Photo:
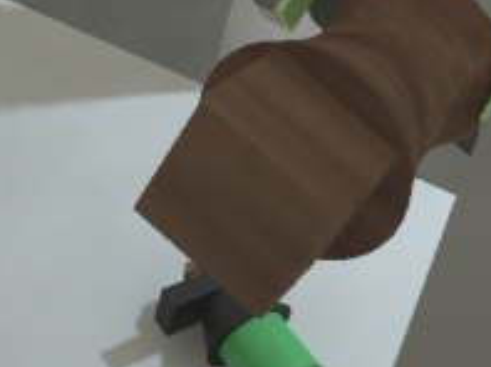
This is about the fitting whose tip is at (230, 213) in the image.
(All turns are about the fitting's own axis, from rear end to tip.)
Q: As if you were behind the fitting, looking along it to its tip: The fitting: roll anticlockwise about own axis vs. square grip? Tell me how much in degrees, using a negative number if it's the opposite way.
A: +15

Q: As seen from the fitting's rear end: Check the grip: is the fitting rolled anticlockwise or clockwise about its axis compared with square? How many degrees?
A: anticlockwise, 15 degrees

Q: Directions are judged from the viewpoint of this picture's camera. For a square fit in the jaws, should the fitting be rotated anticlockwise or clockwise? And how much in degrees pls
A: anticlockwise, 15 degrees

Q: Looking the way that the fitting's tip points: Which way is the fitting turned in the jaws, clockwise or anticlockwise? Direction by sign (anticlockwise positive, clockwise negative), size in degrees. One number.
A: +15

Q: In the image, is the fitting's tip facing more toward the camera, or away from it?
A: toward
